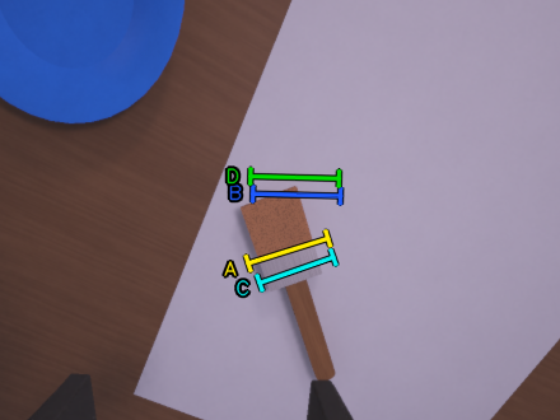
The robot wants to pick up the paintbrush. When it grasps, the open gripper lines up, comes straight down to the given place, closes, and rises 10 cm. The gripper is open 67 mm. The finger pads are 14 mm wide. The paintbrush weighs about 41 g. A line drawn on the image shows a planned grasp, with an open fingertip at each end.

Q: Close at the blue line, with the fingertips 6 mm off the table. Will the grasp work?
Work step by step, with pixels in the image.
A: Open fingertips: (252, 193) and (340, 195)
Way in: a finger hits the paintbrush at (251, 205).
Answer: No
